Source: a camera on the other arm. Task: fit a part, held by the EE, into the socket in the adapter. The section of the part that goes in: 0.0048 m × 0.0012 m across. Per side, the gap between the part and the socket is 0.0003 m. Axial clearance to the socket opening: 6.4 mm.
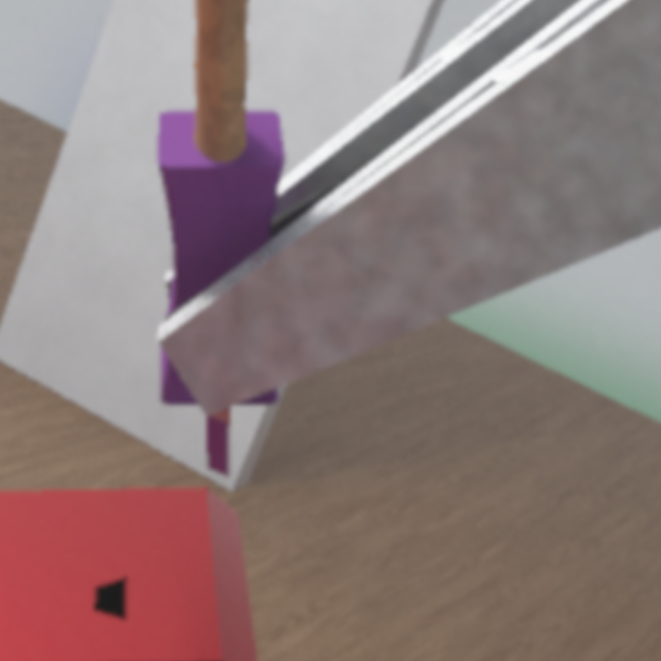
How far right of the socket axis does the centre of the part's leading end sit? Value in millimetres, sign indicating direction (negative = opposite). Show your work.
Leading end at (217, 455), socket at (110, 598)
Gap along the axis ≈ 6.4 mm
Pushed straight in, it lands at (218, 559)
Its miss has a component of 108.6 px right
Scale that way ≈ 17.71 px/mm
Offset = 108.6 / 17.71 = 6.1 mm
=> 6.1

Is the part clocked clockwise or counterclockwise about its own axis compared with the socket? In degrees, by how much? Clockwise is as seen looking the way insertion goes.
clockwise, 1°

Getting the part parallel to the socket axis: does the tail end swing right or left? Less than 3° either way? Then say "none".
none

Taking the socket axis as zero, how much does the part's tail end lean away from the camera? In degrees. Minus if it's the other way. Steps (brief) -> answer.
If it were straight, the part would be seen about 70° from end-on
It's seen about 57° from end-on
Its tail end leans 70 - 57 = 13° towards the camera, so its leading end points away from the camera
=> -13

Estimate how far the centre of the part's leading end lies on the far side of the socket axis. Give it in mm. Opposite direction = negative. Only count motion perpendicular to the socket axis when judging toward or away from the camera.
5.1

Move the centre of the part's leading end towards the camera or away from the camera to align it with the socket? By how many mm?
towards, 5.1 mm

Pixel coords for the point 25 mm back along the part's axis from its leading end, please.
(221, 33)

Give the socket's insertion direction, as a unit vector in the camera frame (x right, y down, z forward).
[0.02, 0.96, 0.29]

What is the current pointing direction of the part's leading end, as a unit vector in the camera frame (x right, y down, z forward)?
[0.02, 0.86, 0.50]

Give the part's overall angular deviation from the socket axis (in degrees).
13°
